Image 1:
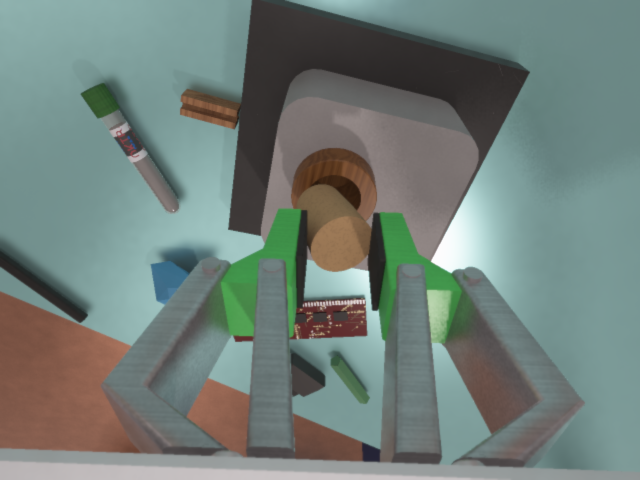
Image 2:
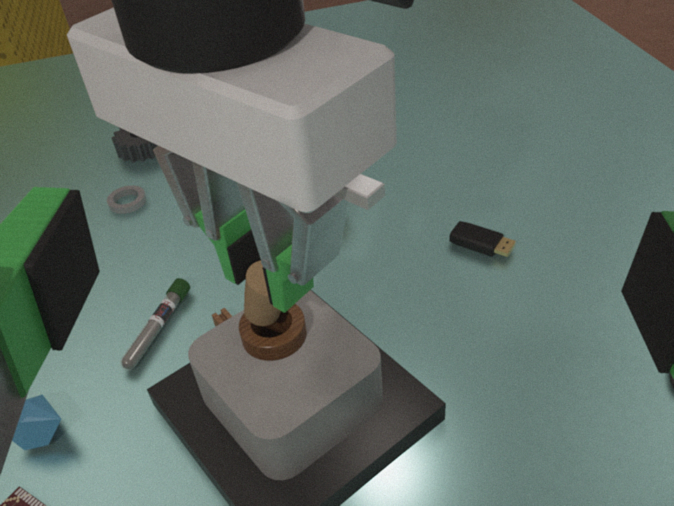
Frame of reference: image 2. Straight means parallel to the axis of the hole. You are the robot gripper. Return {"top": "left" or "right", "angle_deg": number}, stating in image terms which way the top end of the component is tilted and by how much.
{"top": "right", "angle_deg": 14}

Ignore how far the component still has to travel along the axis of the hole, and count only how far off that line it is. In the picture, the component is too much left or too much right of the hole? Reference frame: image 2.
Too much left

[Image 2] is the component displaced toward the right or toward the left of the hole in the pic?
toward the left

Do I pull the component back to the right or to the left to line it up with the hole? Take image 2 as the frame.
right

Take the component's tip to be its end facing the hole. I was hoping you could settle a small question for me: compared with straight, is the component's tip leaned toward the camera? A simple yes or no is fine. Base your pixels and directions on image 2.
No

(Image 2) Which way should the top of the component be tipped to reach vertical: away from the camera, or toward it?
away

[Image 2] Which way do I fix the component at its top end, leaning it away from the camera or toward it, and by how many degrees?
Away from the camera, 12°

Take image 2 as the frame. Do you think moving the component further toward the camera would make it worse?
No
